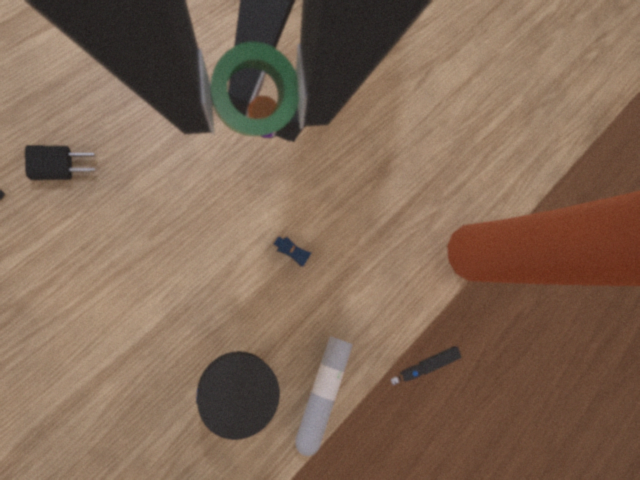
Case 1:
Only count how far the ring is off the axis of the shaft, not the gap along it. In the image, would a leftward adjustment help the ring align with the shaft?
No

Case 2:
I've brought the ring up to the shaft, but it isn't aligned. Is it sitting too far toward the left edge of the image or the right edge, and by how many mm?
The left edge, 3 mm

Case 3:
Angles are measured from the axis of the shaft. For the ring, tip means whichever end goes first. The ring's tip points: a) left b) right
a

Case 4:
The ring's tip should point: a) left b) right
b

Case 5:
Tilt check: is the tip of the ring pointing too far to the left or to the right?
left

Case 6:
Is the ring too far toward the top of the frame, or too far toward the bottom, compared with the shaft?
Too far toward the top

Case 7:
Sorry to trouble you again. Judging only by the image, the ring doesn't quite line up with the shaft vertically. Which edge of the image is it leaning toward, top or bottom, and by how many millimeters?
Top, 4 mm
